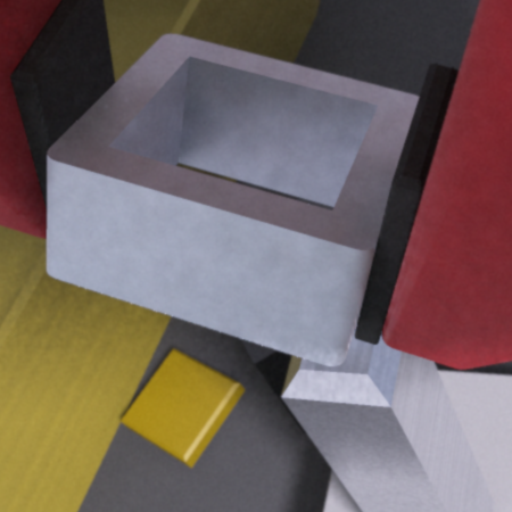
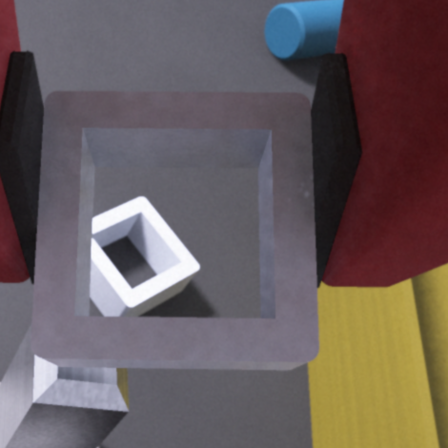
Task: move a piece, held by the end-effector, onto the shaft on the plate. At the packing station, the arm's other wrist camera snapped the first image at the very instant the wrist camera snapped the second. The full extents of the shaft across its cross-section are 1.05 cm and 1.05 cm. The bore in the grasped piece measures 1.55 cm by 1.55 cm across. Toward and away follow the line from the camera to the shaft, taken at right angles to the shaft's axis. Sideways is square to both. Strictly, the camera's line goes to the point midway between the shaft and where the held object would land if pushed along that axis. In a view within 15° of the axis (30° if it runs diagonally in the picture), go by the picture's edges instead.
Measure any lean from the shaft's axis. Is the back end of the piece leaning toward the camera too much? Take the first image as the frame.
No

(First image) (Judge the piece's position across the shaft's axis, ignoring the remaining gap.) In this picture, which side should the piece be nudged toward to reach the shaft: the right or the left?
It should be nudged toward the right.

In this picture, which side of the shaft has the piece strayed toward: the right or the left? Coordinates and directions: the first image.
It has strayed toward the left.

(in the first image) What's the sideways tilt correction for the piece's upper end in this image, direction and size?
Left, 31°

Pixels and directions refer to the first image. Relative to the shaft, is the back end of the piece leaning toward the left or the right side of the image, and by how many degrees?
Toward the right side, 31 degrees

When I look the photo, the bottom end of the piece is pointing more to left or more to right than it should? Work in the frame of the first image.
left
